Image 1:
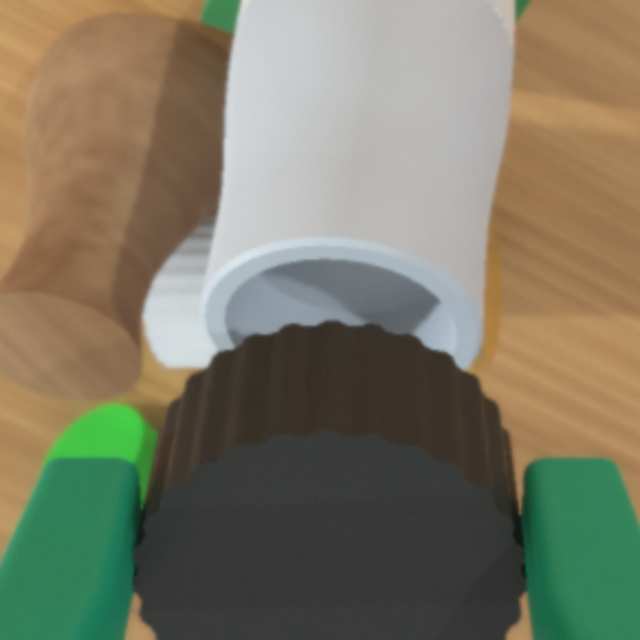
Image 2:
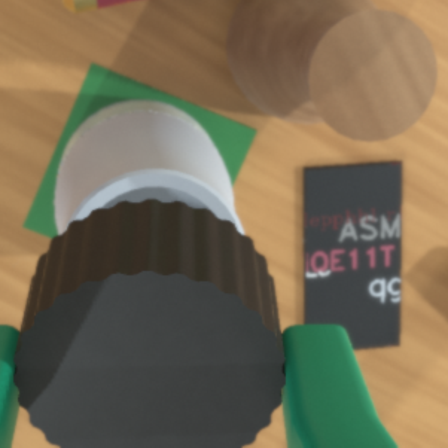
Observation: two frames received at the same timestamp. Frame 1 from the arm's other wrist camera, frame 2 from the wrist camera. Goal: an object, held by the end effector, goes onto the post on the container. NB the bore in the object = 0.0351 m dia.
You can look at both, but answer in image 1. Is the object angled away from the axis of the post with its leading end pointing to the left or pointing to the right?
Left
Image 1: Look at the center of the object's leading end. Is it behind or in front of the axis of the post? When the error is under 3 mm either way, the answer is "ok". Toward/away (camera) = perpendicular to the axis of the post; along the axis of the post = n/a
ok
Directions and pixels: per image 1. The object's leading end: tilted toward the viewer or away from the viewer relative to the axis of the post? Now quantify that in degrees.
Away, 19°
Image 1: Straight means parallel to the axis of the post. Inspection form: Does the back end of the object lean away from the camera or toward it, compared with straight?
The back end leans 19° toward the camera.
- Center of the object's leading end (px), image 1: (334, 466)
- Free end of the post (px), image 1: (340, 331)
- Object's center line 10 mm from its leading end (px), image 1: (331, 531)
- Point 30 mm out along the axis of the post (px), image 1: (311, 566)
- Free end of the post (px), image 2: (154, 262)
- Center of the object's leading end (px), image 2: (152, 301)
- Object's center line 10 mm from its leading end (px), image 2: (151, 344)
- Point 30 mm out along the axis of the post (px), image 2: (164, 326)
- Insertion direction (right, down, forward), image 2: [-0.08, -0.14, 0.99]
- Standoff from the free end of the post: 18 mm
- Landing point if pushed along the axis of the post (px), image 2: (147, 265)
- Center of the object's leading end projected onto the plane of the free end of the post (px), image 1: (350, 329)
